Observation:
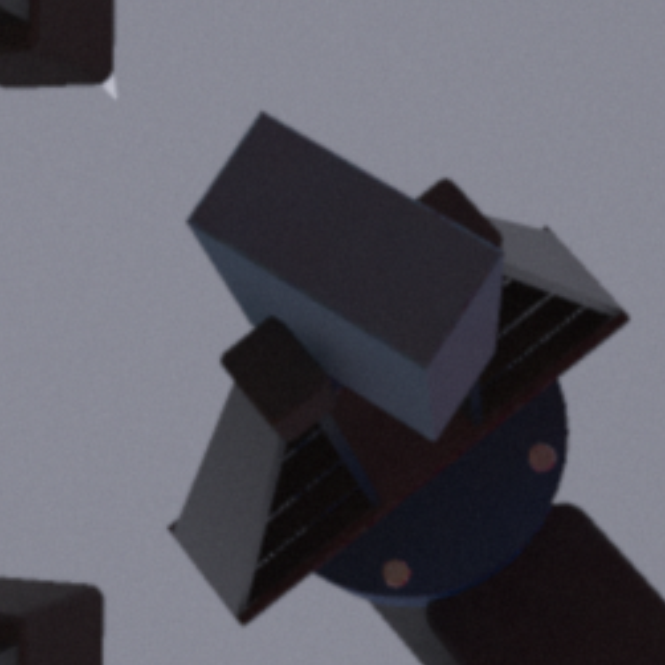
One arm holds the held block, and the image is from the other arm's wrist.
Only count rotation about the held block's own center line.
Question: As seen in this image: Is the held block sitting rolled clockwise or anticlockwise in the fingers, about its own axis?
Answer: Anticlockwise
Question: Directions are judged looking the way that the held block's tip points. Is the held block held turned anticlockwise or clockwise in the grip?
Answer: Clockwise
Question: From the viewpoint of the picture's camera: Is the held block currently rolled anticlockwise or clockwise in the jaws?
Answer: Anticlockwise
